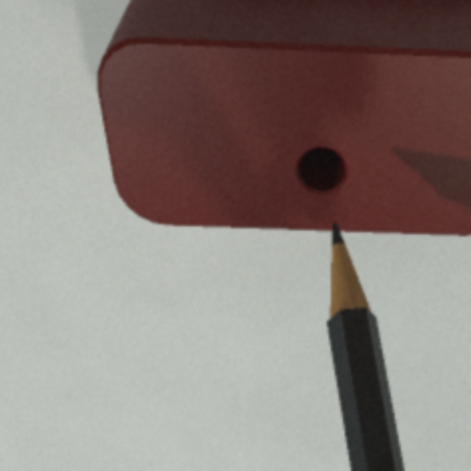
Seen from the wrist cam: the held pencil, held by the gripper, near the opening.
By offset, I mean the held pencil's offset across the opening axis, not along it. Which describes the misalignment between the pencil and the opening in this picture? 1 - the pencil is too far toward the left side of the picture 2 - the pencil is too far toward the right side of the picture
2
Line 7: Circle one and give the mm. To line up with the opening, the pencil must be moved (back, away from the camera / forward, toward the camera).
Back, away from the camera, 1.3 mm
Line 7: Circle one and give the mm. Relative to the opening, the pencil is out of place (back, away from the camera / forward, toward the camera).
Forward, toward the camera, 1.3 mm
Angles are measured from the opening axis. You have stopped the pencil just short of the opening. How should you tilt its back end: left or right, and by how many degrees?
Left, 10°
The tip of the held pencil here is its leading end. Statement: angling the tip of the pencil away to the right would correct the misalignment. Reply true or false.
true
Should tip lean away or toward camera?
away
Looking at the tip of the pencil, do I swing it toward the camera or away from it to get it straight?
Away
